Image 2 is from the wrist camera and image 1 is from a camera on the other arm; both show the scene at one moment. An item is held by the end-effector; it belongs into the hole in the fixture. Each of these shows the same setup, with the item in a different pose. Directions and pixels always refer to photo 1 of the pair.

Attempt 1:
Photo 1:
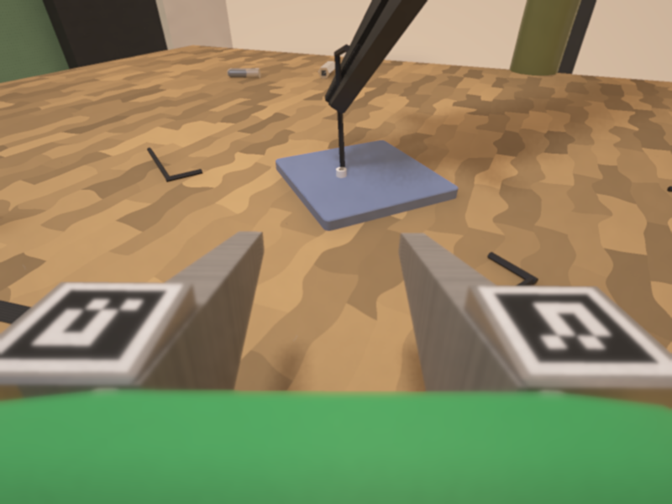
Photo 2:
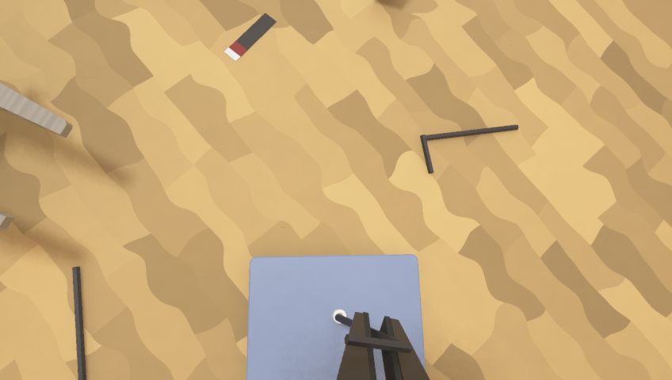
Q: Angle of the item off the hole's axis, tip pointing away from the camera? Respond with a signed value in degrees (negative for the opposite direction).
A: -15
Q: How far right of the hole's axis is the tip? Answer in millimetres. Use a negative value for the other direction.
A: +0.7
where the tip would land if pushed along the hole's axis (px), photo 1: (342, 170)

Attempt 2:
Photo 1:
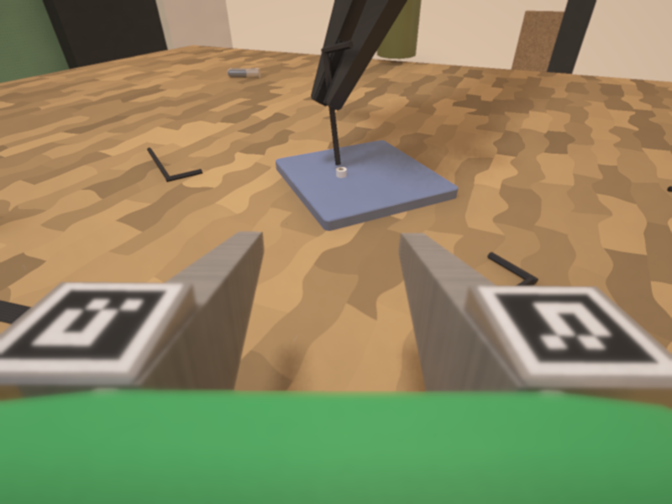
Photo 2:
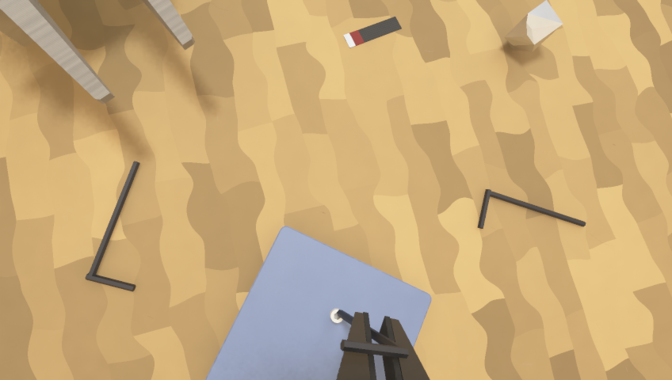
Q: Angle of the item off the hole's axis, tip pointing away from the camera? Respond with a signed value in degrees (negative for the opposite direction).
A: -12
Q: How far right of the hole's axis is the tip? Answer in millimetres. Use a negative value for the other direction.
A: -1.9
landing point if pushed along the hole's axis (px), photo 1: (338, 169)

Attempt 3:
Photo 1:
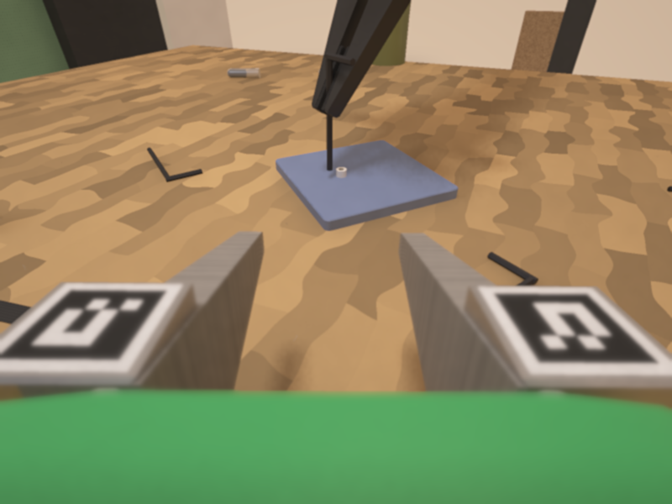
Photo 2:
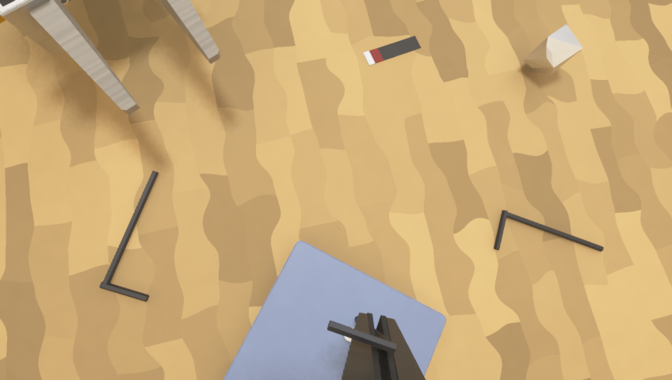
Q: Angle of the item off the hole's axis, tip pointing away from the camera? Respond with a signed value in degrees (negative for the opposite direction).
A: -1
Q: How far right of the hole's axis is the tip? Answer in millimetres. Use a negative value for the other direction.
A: -7.1
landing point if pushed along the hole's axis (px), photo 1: (329, 171)

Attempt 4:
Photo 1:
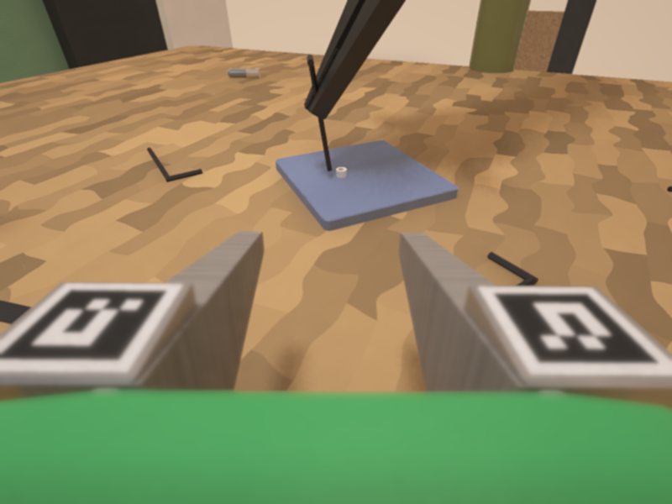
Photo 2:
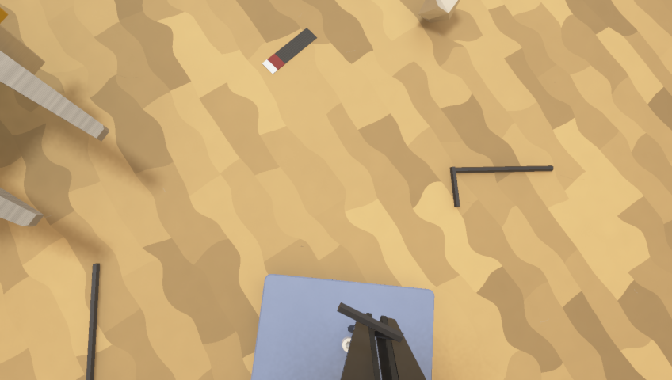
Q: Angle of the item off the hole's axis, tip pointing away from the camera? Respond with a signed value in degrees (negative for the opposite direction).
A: -3
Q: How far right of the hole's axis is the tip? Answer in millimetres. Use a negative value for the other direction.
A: -7.1
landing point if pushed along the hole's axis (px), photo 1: (329, 171)
